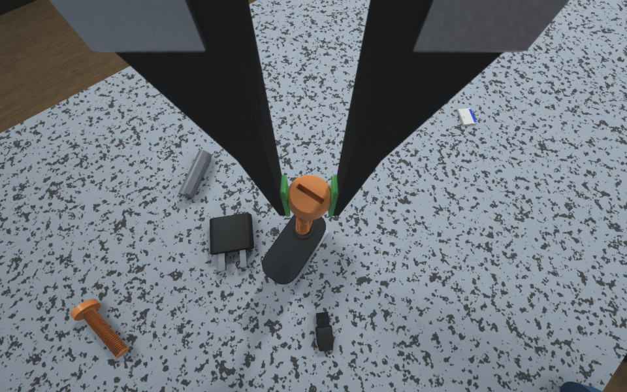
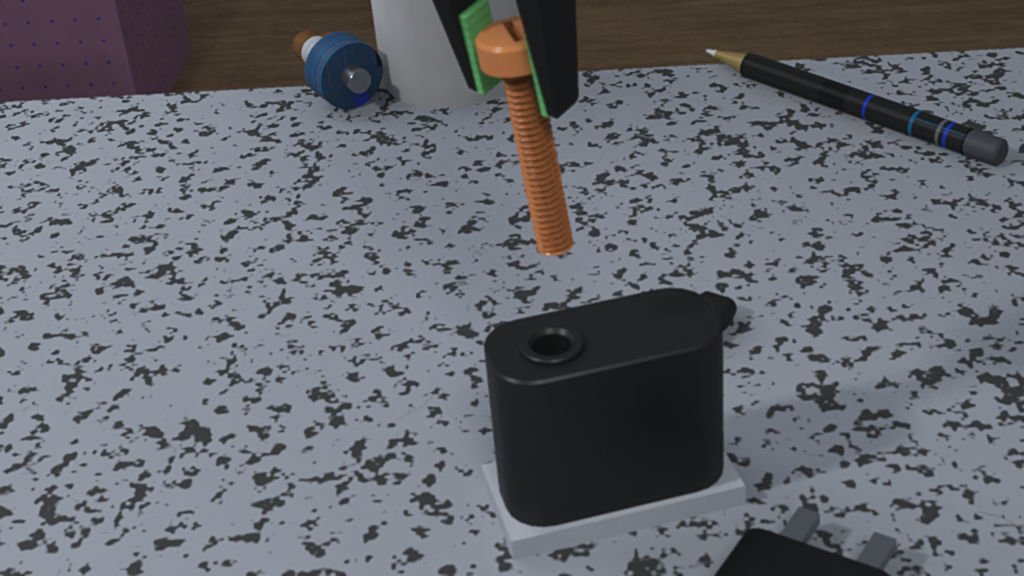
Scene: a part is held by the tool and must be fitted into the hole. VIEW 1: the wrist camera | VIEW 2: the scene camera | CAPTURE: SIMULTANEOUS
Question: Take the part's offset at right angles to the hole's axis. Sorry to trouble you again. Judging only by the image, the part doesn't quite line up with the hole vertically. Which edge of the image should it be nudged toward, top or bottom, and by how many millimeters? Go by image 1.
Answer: Top, 4.4 mm
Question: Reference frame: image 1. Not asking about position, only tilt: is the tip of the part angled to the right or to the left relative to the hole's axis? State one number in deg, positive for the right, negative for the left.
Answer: -5
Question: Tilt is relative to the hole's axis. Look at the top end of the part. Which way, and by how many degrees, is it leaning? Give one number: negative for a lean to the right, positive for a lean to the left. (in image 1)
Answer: -5°
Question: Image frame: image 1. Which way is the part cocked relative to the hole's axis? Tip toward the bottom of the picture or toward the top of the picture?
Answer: down
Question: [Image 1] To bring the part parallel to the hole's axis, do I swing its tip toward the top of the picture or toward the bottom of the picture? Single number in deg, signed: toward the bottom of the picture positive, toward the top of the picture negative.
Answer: -4
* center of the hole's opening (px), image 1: [303, 228]
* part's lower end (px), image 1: [302, 228]
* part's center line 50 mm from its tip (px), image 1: [307, 203]
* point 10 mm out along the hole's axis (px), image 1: [303, 226]
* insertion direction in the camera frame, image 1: [0.00, 0.29, 0.96]
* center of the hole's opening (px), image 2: [551, 341]
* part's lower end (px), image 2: [555, 246]
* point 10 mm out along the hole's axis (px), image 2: [549, 311]
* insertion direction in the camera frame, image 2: [0.08, 0.83, 0.56]
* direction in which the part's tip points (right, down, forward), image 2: [0.18, 0.82, 0.54]
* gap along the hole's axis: 0.0281 m
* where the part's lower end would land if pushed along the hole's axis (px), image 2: [562, 333]
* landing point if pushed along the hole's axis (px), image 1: [303, 233]
